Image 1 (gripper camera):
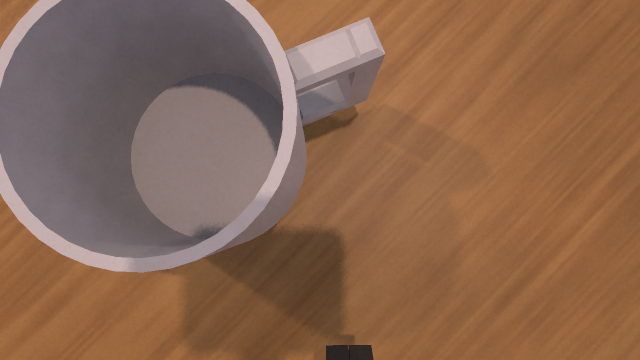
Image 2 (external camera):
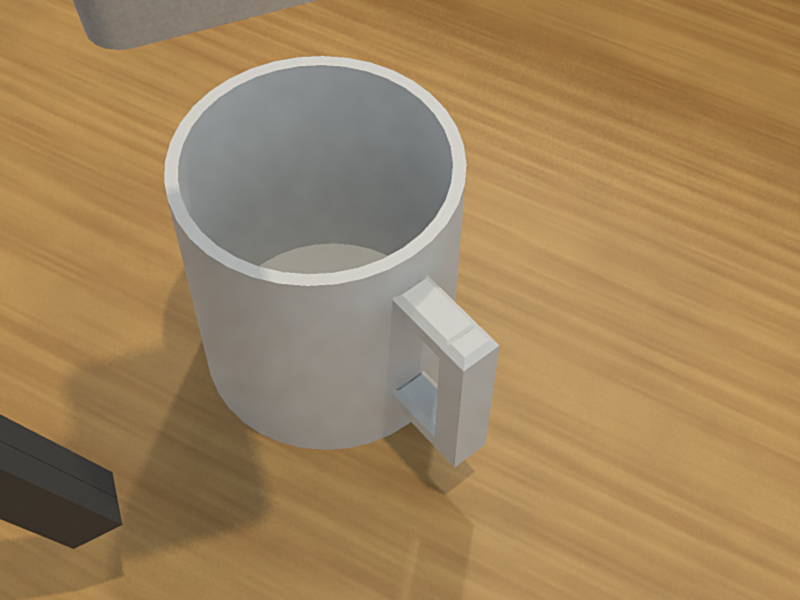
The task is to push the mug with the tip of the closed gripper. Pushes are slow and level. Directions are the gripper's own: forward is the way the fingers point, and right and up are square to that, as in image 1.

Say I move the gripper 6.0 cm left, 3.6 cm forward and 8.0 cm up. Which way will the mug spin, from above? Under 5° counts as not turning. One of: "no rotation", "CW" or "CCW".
CW
